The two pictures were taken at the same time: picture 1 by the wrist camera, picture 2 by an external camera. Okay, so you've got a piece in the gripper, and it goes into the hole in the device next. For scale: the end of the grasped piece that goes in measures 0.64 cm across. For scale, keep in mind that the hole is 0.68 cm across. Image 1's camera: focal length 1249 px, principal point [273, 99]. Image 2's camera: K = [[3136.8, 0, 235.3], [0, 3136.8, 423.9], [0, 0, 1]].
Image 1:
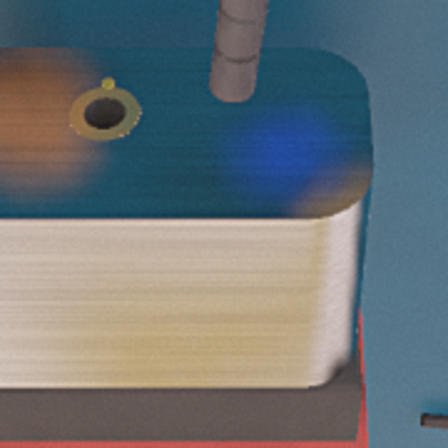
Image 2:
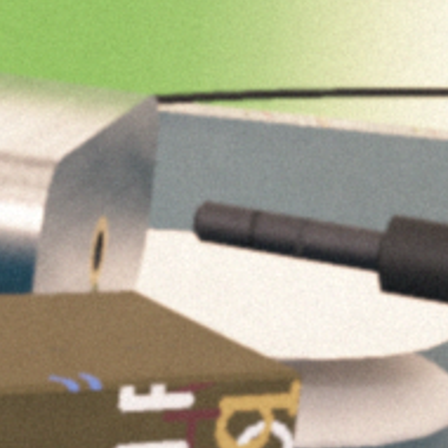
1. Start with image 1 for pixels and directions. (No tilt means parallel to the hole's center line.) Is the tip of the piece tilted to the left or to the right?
The tip is tilted to the left.
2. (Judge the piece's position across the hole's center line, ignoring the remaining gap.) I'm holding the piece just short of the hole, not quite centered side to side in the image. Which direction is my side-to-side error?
Rightward.
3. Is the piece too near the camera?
Yes
